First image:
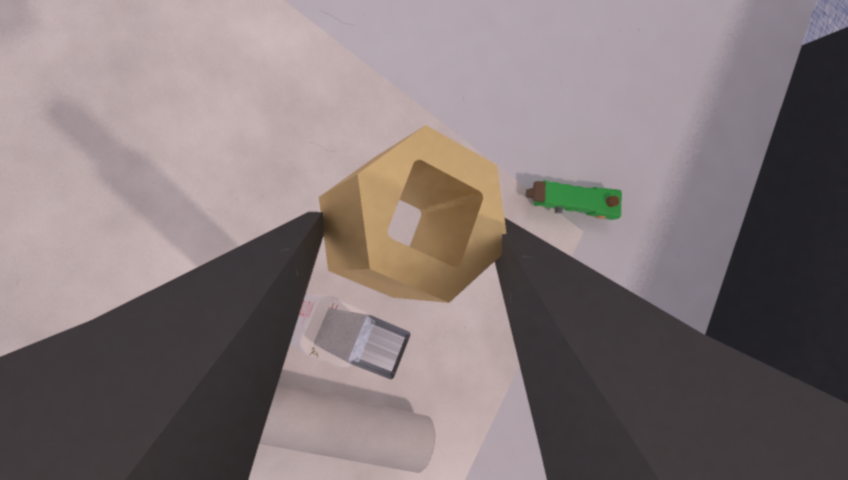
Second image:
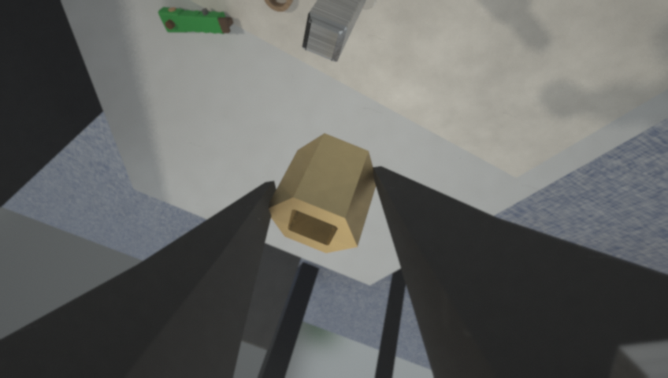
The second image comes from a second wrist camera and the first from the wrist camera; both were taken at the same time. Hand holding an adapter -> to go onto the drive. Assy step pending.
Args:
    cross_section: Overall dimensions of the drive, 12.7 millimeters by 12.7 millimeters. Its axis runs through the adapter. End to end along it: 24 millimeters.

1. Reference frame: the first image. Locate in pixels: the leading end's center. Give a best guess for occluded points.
[383, 227]

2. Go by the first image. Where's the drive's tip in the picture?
[382, 348]

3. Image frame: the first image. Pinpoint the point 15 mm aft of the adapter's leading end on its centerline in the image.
[413, 219]

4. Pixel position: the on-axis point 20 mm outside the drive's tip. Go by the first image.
[411, 358]

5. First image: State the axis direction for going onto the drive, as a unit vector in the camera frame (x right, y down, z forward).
[-0.38, 0.08, 0.92]

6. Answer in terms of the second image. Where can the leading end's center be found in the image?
[337, 165]

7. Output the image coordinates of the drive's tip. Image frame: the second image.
[321, 41]

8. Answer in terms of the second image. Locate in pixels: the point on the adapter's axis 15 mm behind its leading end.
[322, 202]

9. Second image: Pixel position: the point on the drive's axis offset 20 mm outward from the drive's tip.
[301, 78]

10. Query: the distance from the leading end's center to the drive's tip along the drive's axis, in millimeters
27 mm

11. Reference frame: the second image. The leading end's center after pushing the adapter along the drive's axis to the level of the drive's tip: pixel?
[356, 111]

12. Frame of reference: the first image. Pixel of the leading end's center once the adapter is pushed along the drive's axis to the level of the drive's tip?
[348, 239]

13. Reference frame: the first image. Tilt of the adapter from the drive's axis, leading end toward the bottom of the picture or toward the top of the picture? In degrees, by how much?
up, 0.8°

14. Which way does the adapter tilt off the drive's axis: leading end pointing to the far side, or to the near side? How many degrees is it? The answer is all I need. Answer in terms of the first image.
near side, 2.4°

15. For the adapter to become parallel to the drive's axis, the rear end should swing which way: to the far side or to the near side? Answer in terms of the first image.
near side

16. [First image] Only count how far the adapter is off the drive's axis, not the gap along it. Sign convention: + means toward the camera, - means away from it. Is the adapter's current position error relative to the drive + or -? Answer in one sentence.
The error is +.

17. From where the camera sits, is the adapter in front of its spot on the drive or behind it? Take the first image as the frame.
in front
